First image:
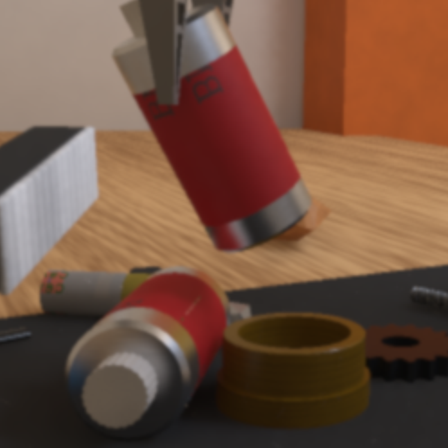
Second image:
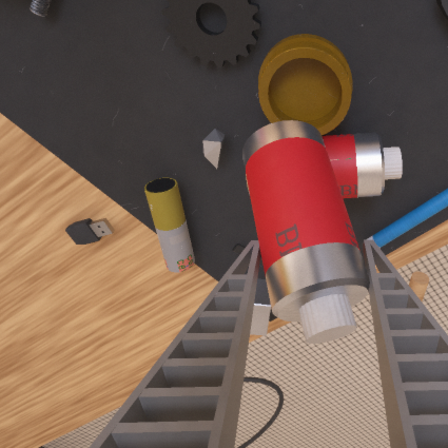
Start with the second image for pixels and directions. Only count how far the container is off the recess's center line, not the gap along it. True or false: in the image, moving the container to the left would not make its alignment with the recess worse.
False
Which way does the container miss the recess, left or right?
left
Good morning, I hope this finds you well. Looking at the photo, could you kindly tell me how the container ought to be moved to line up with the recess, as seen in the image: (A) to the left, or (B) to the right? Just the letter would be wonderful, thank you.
B
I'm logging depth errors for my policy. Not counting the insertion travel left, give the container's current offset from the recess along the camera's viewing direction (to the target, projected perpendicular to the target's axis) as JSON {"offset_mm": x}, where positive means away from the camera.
{"offset_mm": 15}
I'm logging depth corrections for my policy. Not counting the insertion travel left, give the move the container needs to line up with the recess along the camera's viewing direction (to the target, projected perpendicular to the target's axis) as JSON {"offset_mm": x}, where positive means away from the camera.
{"offset_mm": -15}
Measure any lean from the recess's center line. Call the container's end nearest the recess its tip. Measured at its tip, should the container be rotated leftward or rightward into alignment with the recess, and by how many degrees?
Rightward, 16°
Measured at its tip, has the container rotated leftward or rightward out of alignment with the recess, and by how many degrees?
Leftward, 16°
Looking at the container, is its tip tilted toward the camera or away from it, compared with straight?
toward
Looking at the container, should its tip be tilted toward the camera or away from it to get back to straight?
away
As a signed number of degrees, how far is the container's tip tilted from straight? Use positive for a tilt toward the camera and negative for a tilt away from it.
+23°
